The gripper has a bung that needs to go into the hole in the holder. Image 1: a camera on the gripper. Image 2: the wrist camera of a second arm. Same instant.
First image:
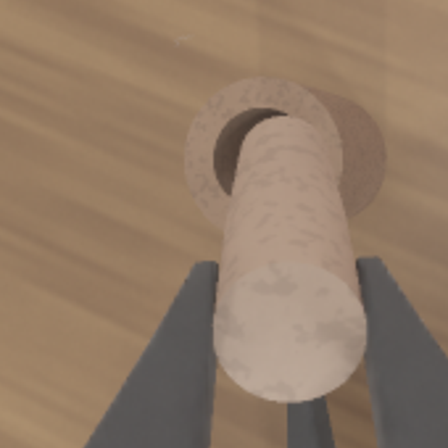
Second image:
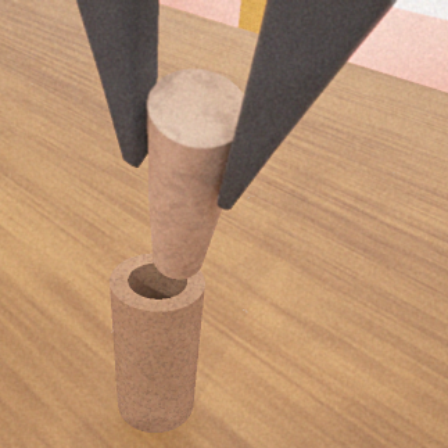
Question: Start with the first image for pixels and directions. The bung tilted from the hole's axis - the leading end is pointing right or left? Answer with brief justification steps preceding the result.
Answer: Leading end at x=283, y=157
30 mm back along its center line: x=287, y=265
If it were straight, that would be at x=223, y=157
The difference has a component of 57.4 px right
At about 9.11 px/mm, that's 57.4 / 9.11 = 6.3 mm
Its back end leans asin(6.3 / 30) = 12° that way, so its leading end points left
Final answer: Left
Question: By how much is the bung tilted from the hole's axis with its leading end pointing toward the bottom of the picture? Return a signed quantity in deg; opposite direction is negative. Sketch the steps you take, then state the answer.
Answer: Leading end at x=283, y=157
30 mm back along its center line: x=287, y=265
If it were straight, that would be at x=223, y=157
The difference has a component of 108.7 px toward the bottom of the picture
At about 9.57 px/mm, that's 108.7 / 9.57 = 11.4 mm
Its back end leans asin(11.4 / 30) = 22° that way, so its leading end points toward the top of the picture
Final answer: -22
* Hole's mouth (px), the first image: x=262, y=158
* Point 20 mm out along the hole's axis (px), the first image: x=224, y=158
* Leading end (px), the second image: x=178, y=256
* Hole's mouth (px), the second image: x=157, y=280
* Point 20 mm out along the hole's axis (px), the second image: x=158, y=205
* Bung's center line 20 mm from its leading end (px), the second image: x=185, y=203
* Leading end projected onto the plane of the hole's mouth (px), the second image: x=176, y=286
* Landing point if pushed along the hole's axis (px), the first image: x=297, y=157
